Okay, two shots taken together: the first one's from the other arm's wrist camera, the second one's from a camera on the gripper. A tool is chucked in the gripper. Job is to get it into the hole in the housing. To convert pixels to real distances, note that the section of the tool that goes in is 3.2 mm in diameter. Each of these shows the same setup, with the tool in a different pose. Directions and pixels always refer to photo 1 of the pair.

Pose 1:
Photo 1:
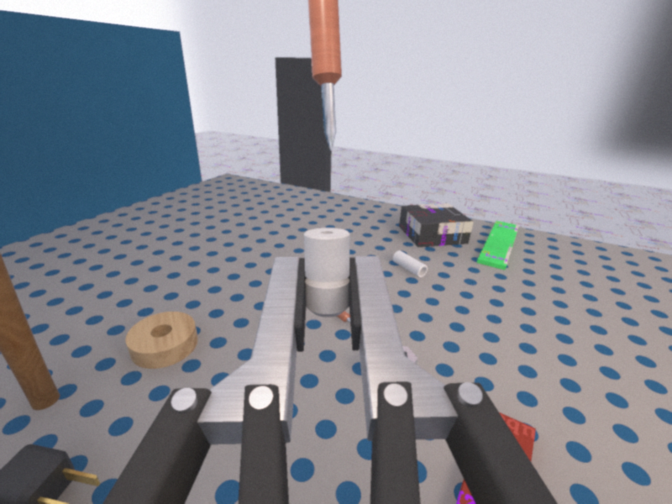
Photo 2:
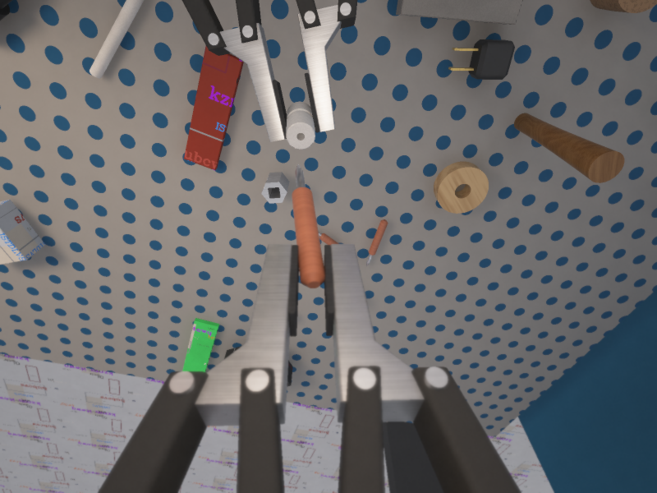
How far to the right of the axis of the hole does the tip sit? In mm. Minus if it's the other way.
+1.4

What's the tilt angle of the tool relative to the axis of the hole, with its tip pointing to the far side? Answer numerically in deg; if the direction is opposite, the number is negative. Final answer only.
-6
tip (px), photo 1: [331, 150]
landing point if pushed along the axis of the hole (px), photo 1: [331, 232]

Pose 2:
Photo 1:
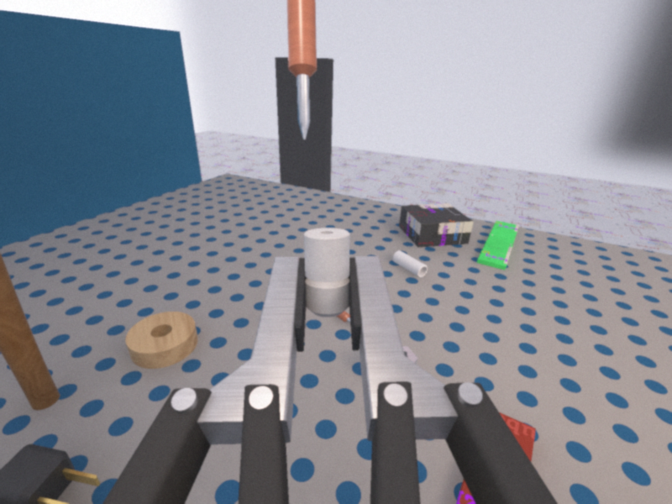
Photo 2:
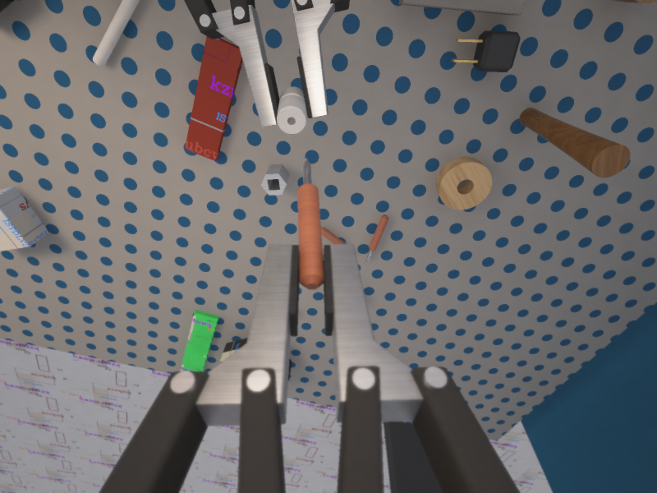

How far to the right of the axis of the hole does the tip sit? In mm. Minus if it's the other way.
-5.8

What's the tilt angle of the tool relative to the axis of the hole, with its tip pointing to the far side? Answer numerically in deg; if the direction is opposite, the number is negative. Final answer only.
-9
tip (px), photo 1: [304, 139]
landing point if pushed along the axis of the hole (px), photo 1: [306, 229]

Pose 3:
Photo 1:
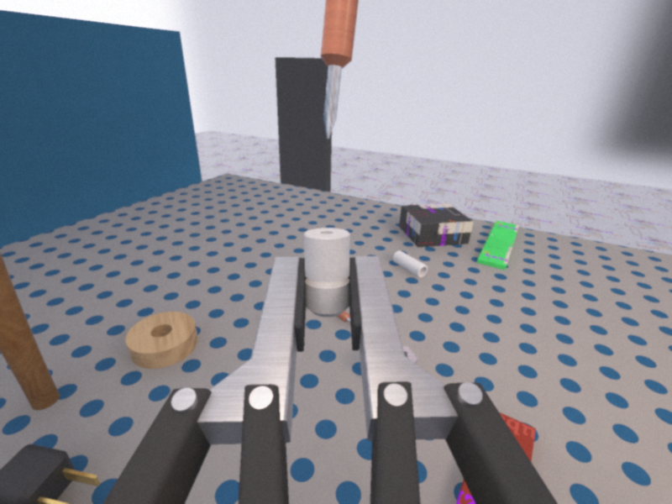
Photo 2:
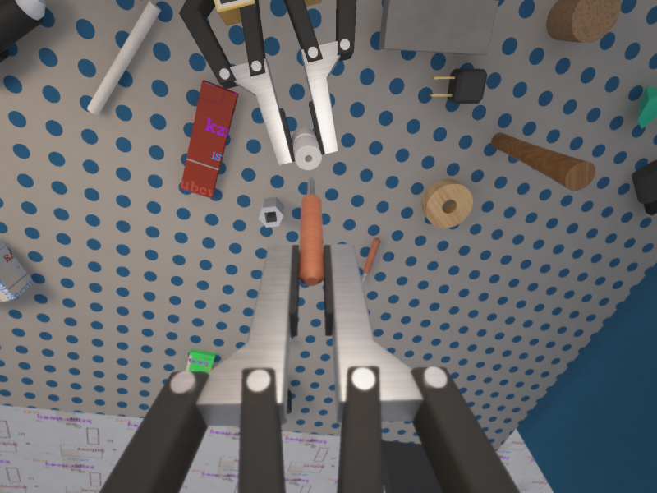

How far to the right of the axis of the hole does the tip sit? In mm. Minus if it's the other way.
+0.5

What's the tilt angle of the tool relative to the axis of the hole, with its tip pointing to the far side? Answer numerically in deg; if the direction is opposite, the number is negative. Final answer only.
-1
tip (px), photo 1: [327, 138]
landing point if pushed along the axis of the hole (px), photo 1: [328, 236]

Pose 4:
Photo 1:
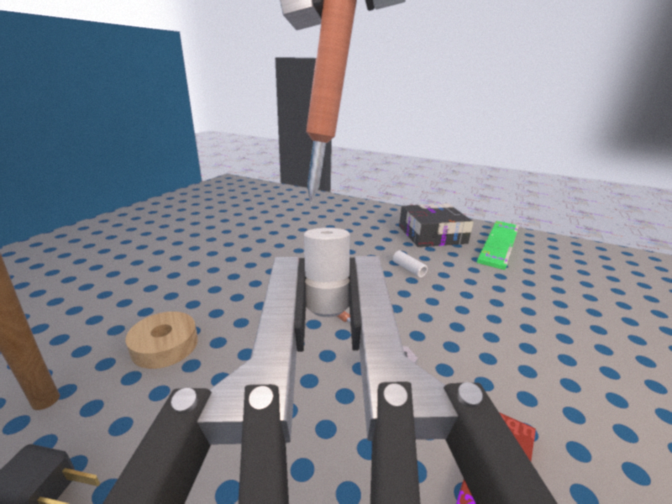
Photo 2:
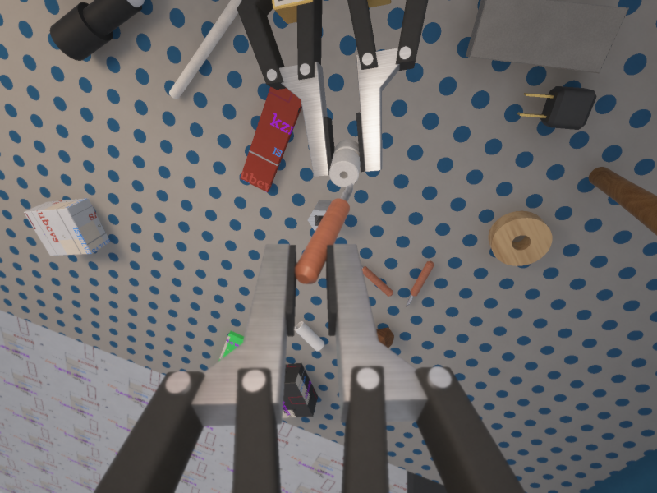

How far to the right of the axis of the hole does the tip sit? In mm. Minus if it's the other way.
-4.4

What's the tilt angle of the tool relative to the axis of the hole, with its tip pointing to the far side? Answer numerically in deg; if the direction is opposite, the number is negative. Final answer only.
+3
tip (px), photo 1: [310, 203]
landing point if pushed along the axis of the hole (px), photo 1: [311, 232]

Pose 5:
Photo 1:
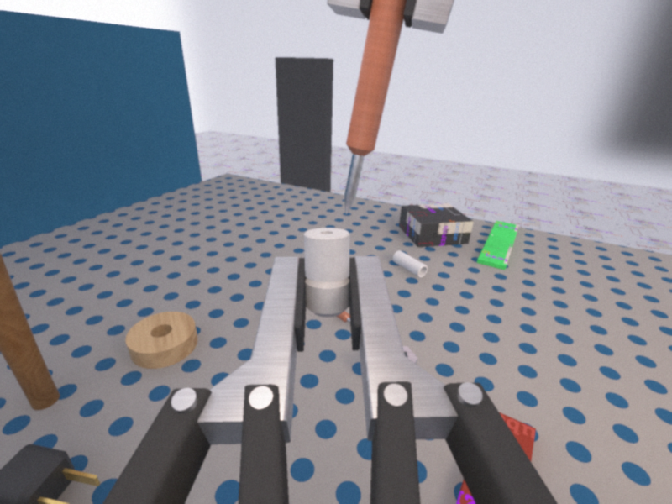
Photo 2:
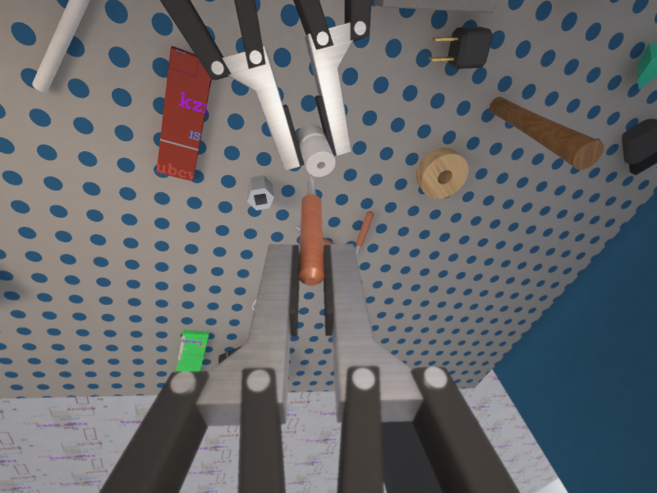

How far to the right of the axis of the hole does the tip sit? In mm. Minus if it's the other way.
+5.5

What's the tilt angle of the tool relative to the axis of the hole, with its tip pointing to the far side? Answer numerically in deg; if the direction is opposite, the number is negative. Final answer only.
+9
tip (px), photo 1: [346, 213]
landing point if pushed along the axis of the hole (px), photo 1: [346, 232]

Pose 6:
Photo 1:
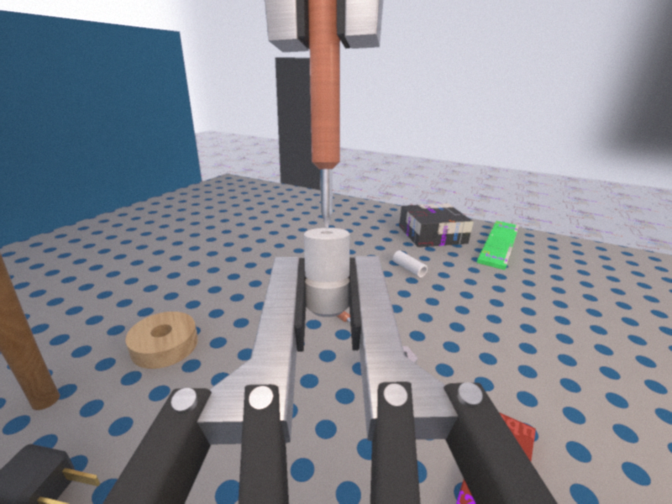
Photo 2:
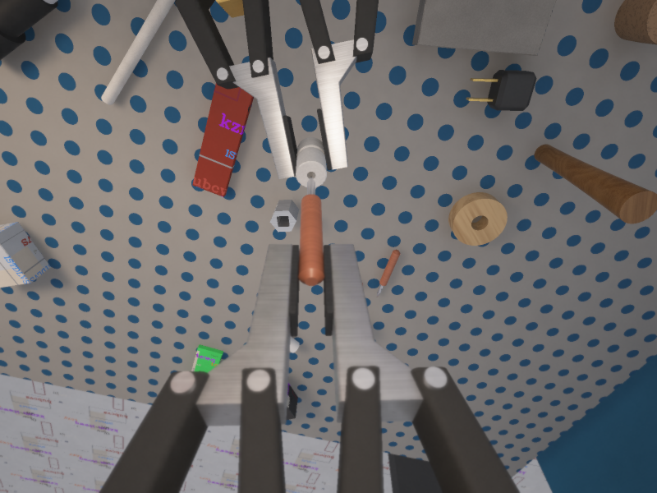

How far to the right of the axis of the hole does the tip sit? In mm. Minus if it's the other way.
0.0

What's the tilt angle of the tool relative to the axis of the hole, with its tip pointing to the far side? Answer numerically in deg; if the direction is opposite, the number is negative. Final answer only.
0
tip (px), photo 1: [326, 228]
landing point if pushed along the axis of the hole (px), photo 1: [327, 232]
